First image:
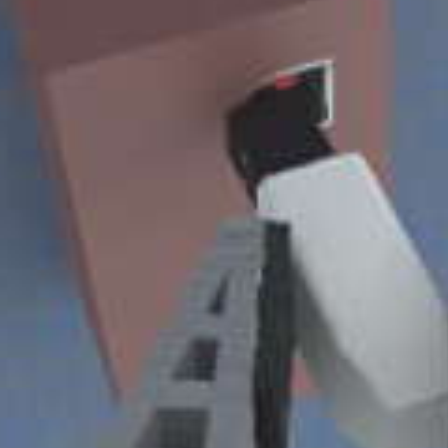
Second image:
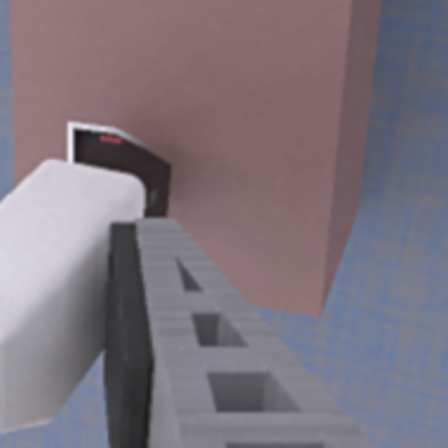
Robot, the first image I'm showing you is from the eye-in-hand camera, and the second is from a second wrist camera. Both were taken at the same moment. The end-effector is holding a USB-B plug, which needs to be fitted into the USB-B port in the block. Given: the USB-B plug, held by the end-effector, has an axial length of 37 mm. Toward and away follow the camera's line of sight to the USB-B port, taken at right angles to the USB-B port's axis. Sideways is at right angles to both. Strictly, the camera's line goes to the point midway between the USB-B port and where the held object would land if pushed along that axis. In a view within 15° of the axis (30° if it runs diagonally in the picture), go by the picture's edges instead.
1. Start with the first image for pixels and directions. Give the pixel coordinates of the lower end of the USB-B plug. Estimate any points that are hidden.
(260, 121)
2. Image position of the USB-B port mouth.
(289, 102)
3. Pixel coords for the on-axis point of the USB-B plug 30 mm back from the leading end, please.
(387, 362)
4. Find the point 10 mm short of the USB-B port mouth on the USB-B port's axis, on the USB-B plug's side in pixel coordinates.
(325, 177)
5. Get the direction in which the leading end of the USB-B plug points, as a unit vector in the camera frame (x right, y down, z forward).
[-0.38, -0.72, 0.58]
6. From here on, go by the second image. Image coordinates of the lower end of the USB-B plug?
(135, 181)
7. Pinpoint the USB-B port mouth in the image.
(107, 169)
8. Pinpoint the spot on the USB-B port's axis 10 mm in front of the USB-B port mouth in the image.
(74, 210)
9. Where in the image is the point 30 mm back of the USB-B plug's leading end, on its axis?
(6, 330)
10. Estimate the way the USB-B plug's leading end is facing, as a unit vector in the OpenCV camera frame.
[0.42, -0.40, 0.82]
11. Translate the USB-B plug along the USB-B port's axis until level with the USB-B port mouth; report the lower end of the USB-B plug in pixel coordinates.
(140, 176)
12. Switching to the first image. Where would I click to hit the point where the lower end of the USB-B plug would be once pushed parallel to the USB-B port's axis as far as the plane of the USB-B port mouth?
(256, 111)
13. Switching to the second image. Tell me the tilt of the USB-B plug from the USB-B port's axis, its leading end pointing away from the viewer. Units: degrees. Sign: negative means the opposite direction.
-1
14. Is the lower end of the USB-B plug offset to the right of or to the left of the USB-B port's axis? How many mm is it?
Right, 3 mm
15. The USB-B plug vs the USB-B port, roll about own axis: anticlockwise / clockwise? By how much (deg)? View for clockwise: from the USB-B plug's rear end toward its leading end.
Clockwise, 2 degrees
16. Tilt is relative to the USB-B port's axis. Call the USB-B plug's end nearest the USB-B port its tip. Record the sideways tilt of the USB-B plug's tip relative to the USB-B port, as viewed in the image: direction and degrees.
Right, 2°
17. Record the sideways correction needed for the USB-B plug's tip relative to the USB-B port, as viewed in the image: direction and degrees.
Left, 2°
